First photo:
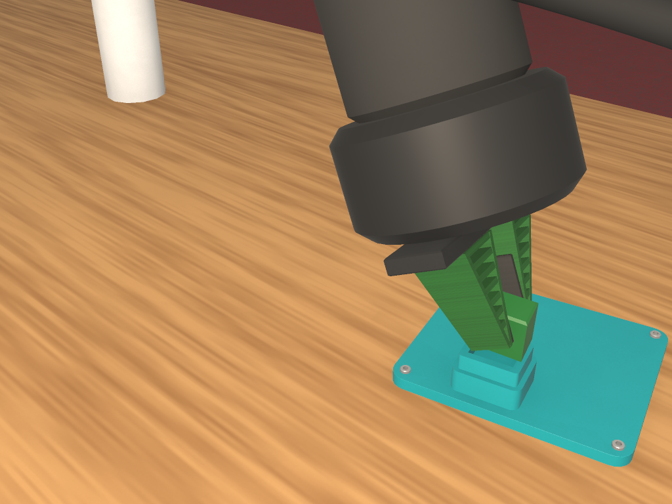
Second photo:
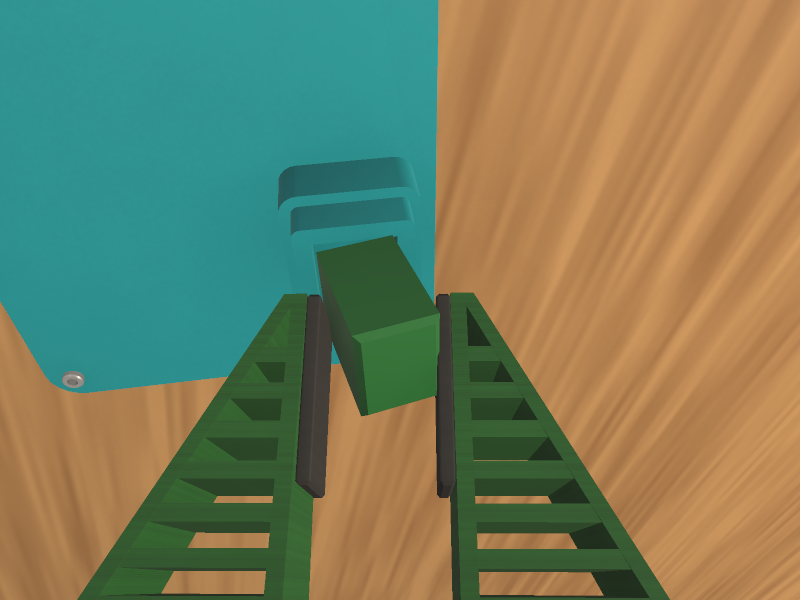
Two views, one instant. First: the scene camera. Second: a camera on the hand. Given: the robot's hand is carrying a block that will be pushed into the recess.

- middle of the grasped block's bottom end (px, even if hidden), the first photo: [505, 344]
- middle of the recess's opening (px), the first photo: [496, 349]
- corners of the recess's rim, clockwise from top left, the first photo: [481, 332], [524, 346], [513, 367], [468, 352]
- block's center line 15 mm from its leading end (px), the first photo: [509, 318]
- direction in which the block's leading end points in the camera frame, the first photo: [0.06, 0.74, 0.67]
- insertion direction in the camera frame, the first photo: [0.01, 0.86, 0.51]
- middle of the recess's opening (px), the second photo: [358, 281]
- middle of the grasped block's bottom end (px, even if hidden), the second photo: [357, 280]
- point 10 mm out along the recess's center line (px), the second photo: [363, 322]
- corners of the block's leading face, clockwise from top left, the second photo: [321, 252], [385, 237], [389, 306], [330, 321]
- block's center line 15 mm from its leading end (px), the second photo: [385, 339]
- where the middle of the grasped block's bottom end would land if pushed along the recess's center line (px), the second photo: [355, 267]
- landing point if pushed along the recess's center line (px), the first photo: [504, 351]

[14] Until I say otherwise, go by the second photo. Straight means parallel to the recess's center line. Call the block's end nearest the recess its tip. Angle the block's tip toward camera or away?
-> toward

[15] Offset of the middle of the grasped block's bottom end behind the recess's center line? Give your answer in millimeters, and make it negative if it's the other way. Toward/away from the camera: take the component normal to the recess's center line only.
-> -3.3

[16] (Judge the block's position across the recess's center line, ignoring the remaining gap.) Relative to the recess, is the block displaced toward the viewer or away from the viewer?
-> Toward the viewer

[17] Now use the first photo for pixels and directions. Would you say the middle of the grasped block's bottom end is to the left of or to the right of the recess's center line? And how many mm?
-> right, 3.2 mm
